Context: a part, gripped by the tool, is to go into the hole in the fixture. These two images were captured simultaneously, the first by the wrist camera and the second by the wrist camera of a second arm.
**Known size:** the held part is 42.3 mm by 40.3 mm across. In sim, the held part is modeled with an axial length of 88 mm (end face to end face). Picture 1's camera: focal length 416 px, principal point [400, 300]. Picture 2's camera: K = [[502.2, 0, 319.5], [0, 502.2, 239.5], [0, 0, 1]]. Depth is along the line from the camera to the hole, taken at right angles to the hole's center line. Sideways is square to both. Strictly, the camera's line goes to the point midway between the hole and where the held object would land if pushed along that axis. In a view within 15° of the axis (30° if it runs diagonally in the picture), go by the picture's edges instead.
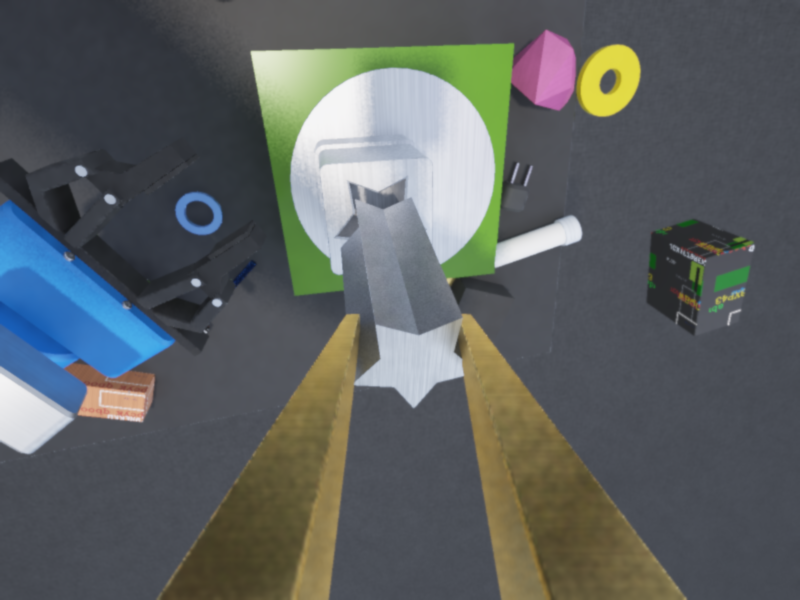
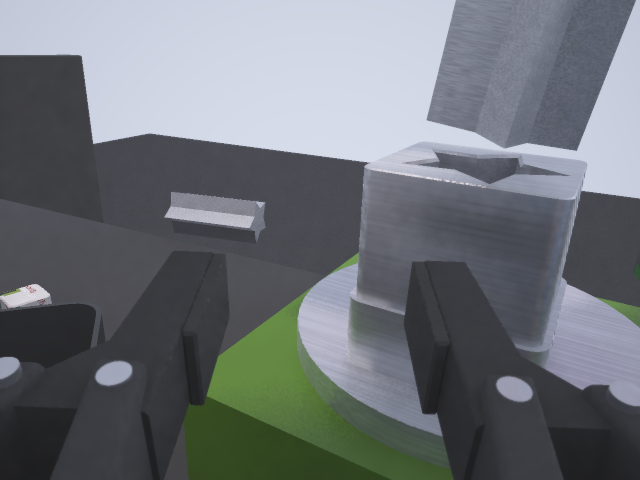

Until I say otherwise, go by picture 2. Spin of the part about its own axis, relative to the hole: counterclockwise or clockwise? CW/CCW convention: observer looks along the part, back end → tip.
clockwise

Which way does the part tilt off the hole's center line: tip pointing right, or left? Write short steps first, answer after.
Tip at [498, 130]
30 mm back along its center line: [532, 21]
If it were straight, that would be at [515, 20]
The difference has a component of 16.5 px right
At about 3.9 px/mm, that's 16.5 / 3.9 = 4.2 mm
Its back end leans asin(4.2 / 30) = 8° that way, so its tip points left
Final answer: left

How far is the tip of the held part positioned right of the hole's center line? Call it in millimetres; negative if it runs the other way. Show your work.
Tip at [498, 130], hole at [481, 163]
Gap along the axis ≈ 10.7 mm
Pushed straight in, it lands at [492, 165]
Its miss has a component of 11.6 px right
Scale that way ≈ 3.41 px/mm
Offset = 11.6 / 3.41 = 3.4 mm
Final answer: 3.4

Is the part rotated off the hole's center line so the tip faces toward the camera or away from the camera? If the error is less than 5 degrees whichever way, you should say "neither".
neither
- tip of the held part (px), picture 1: [383, 232]
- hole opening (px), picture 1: [380, 219]
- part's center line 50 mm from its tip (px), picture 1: [399, 294]
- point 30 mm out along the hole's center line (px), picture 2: [496, 60]
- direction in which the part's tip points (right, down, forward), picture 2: [-0.15, 0.88, 0.45]
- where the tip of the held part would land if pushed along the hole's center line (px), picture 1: [380, 225]
